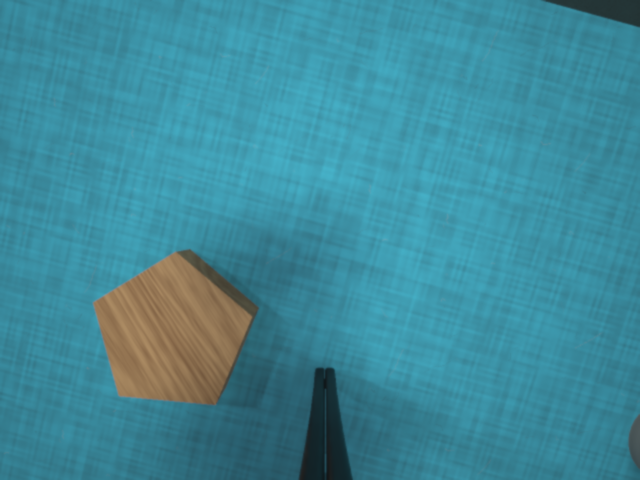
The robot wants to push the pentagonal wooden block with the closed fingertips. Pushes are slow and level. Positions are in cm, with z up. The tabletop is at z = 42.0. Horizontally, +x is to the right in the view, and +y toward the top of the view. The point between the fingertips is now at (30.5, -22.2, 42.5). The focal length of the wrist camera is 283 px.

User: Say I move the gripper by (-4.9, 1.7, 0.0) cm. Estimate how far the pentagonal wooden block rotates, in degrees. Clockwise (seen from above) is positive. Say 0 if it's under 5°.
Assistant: 0

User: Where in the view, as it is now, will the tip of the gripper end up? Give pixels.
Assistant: (222, 338)
